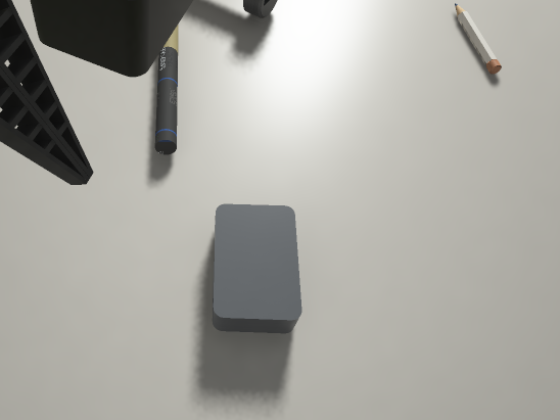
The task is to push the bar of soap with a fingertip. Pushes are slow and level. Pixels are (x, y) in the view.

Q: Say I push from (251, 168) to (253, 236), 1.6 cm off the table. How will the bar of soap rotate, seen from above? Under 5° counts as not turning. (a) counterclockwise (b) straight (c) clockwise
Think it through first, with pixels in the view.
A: In the view, it goes mostly down.
The center of mass is at (254, 266).
The push's line passes through the center of mass.
Pushing down, through the center of mass, slides it with almost no turn.
Answer: b
